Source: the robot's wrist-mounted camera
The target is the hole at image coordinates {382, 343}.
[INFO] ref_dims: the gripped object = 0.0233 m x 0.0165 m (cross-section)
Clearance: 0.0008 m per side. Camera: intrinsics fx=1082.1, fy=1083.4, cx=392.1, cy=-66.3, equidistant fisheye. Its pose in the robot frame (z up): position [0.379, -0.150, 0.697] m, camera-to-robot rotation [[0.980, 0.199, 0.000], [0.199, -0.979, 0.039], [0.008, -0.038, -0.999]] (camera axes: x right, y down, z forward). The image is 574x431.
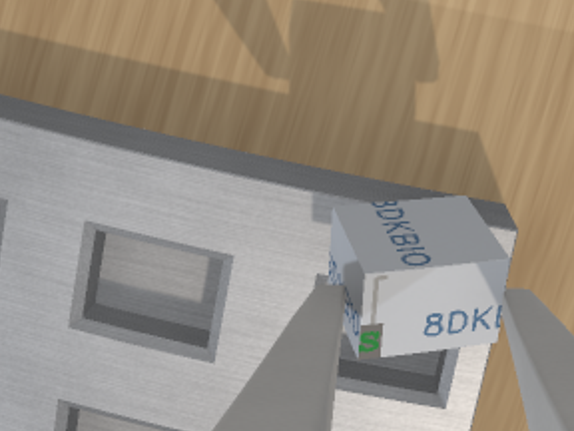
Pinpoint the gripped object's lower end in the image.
(396, 241)
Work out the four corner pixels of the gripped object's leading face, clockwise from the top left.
(332, 205), (465, 194), (455, 274), (327, 287)
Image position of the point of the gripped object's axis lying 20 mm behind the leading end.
(433, 308)
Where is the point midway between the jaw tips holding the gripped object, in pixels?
(423, 296)
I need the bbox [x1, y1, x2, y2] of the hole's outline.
[307, 285, 457, 398]
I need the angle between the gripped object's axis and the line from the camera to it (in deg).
36.6°
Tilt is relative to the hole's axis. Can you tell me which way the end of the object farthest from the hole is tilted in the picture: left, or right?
Right
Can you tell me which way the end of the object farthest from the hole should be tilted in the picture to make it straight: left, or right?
Left
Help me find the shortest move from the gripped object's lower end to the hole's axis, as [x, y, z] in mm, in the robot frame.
[2.1, -23.0, 0.0]
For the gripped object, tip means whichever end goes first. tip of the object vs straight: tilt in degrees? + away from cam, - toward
-19.2°
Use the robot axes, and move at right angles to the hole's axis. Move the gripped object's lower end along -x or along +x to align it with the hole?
+x
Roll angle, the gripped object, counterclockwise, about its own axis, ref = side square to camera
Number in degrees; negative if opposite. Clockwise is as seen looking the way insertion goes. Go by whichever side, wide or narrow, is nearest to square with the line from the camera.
-27.9
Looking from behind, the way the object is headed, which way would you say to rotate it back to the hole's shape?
Clockwise.
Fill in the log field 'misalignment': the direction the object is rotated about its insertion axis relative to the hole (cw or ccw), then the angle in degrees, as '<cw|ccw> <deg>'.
ccw 9.9
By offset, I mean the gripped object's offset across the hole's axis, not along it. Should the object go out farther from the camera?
Yes
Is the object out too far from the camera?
No
